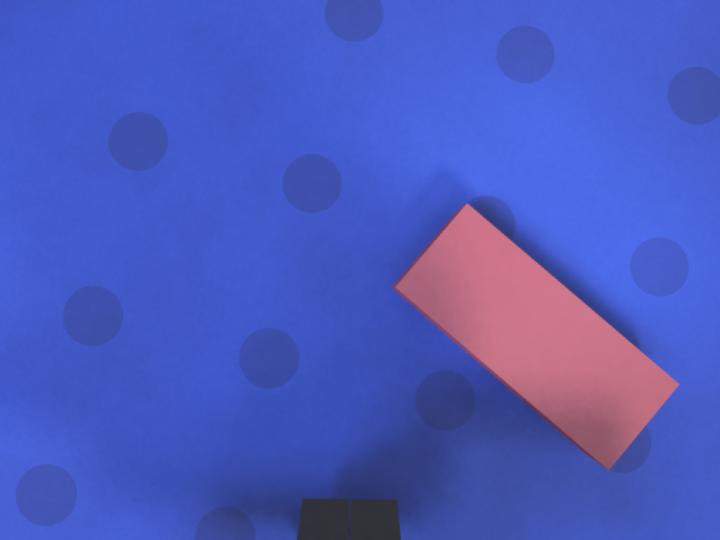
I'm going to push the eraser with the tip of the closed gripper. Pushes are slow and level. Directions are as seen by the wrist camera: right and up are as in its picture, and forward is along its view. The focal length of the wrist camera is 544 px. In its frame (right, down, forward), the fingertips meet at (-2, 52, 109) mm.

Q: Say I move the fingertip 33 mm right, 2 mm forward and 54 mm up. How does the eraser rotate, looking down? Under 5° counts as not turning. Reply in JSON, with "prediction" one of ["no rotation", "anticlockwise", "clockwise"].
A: {"prediction": "clockwise"}

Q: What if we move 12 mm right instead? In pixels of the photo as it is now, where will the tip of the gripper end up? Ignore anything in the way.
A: (408, 529)

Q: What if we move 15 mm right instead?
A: (426, 529)
